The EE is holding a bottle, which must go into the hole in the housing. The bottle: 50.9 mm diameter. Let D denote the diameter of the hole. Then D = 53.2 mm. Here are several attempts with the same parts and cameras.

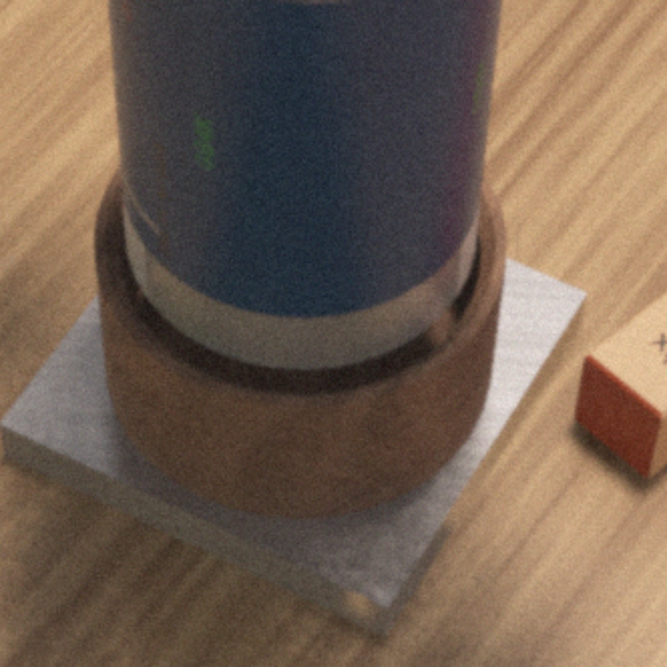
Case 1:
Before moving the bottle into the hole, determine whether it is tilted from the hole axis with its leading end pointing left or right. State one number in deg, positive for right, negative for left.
0
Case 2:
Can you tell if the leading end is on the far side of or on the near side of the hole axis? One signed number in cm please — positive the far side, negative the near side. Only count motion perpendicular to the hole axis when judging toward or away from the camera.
0.00
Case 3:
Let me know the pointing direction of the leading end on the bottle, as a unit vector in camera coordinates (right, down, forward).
[-0.02, 0.49, 0.87]
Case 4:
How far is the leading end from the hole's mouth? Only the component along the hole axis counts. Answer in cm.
0.04 cm

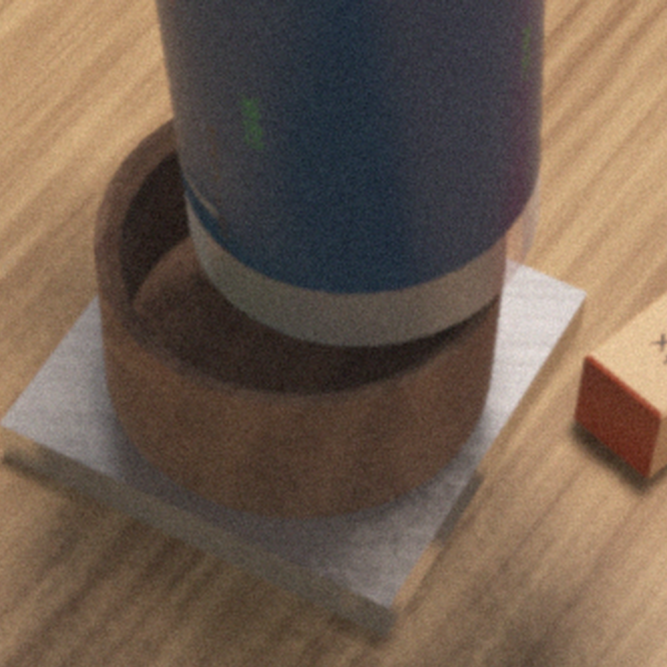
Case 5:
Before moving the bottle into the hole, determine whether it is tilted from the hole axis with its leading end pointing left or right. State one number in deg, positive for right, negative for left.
+4
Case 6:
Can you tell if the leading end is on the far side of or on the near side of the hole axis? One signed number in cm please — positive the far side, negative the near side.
+0.33
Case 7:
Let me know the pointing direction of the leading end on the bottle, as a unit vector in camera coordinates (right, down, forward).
[0.06, 0.49, 0.87]
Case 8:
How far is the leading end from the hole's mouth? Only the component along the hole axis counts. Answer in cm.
0.19 cm

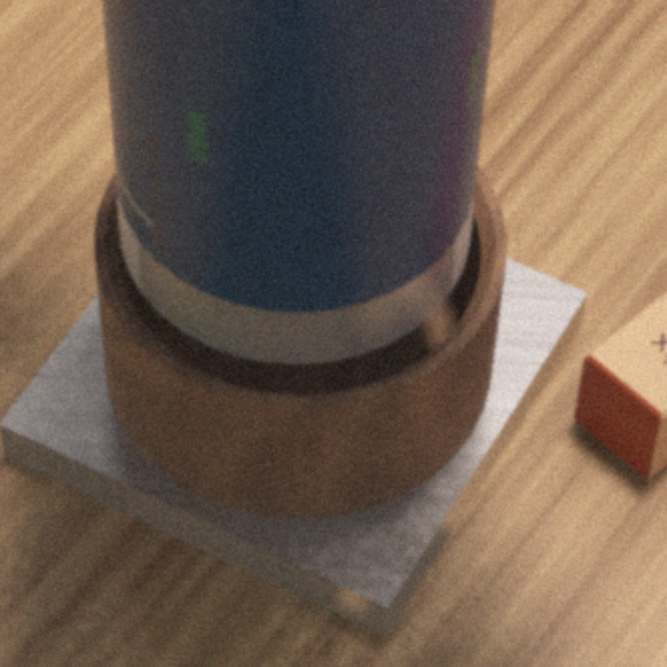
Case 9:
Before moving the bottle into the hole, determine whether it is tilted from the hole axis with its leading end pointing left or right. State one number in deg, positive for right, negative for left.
0
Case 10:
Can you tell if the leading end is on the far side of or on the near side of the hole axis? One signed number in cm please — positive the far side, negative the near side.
+0.06
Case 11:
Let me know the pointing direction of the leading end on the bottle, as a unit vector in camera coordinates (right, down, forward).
[-0.02, 0.49, 0.87]
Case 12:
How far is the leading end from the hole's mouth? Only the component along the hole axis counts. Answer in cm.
0.08 cm

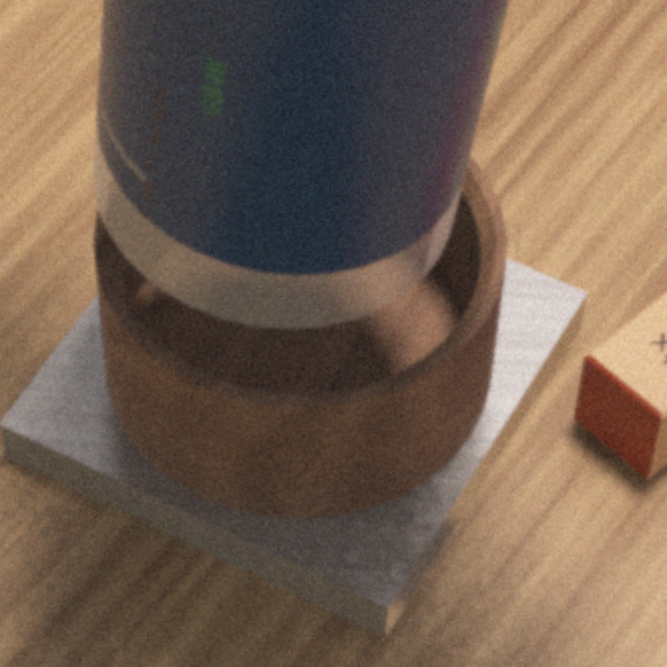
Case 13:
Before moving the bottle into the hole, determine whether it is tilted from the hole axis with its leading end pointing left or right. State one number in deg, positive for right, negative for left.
-6
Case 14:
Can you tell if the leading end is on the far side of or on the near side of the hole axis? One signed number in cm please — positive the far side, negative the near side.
-0.33
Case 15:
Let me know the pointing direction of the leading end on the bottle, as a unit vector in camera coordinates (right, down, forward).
[-0.12, 0.47, 0.87]
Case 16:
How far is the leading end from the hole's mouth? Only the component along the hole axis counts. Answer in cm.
1.41 cm

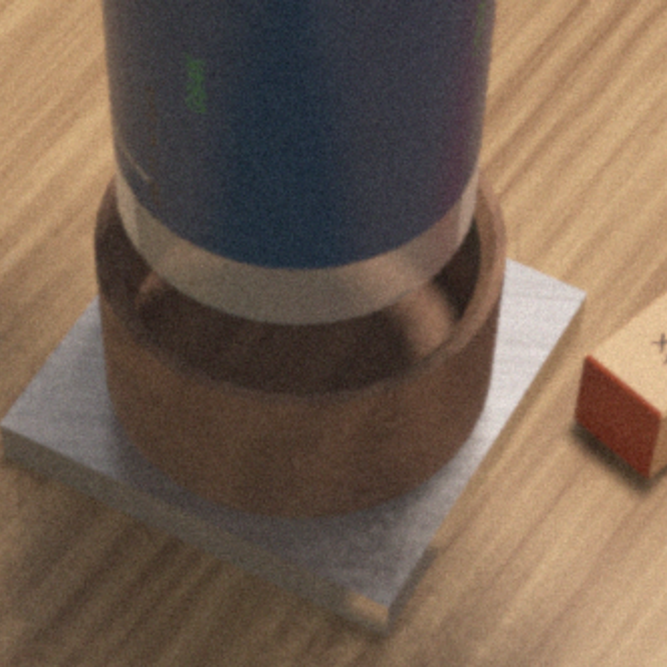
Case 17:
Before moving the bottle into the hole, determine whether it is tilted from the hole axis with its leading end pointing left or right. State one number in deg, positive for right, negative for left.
0
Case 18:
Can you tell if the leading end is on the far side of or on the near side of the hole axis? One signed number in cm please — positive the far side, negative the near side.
-0.08
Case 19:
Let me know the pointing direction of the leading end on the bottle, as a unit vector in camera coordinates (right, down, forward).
[-0.02, 0.49, 0.87]
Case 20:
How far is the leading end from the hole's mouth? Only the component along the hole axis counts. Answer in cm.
1.14 cm
